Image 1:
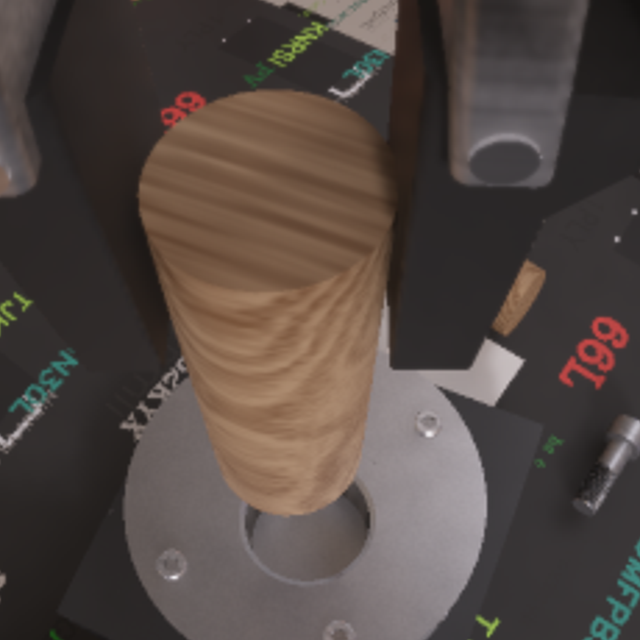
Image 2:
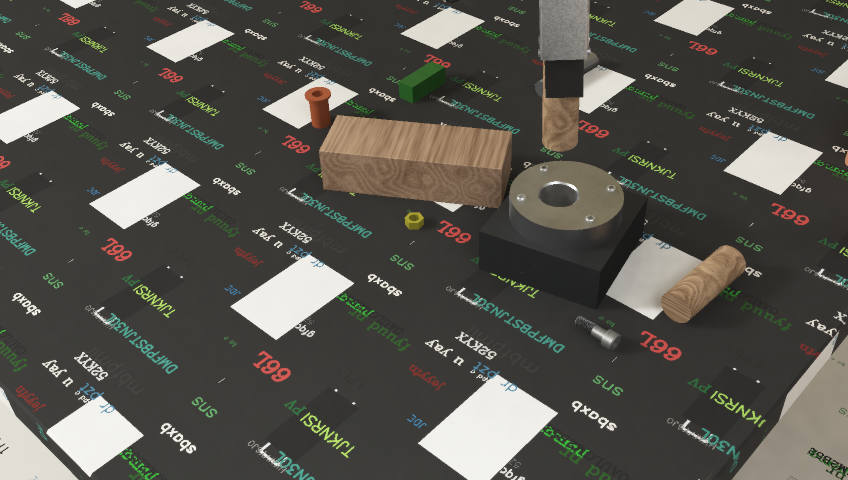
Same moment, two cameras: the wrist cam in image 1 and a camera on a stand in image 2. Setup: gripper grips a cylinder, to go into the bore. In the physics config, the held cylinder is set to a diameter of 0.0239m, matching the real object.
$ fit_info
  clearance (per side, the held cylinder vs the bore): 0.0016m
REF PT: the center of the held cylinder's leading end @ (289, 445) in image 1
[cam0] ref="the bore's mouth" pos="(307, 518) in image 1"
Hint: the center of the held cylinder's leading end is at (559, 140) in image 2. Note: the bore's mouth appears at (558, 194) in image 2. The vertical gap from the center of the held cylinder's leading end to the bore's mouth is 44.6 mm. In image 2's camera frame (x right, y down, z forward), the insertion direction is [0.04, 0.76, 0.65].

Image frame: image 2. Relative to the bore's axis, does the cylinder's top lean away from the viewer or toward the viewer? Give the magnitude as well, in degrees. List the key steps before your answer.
Tip at (559, 140)
30 mm back along its center line: (560, 103)
If it were straight, that would be at (562, 103)
The difference has a component of 0.7 px toward the viewer
At about 0.82 px/mm, that's 0.7 / 0.82 = 0.9 mm
Its top leans asin(0.9 / 30) = 2° that way, so its tip points away from the viewer
So: 2 degrees toward

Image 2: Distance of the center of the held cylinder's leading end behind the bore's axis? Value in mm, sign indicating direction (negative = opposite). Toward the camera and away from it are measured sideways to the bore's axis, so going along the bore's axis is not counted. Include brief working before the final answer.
Image 2: tip at (559, 140), bore at (558, 194)
Image 1: tip at (289, 445), bore at (307, 518)
Let g be the gap along the axis, d the offset away from image 2's camera, and s the offset to the right in image 2
s ≈ -1.6 mm
In image 2 it looks 36.0 mm out along the axis: 0.79 g + 0.61 d = 36.0
In image 1 it looks -1.4 mm across the axis (right is positive): -0.99 d + 0.16 s = -1.4
Solving: g = 44.7 mm, d = 1.2 mm
So: 1.2
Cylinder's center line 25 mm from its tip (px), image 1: (283, 379)
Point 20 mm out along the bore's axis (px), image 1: (302, 487)
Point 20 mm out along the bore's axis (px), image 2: (560, 171)
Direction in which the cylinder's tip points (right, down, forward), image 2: [0.07, 0.74, 0.66]
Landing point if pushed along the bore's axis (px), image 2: (556, 193)
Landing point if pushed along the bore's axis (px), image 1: (301, 525)
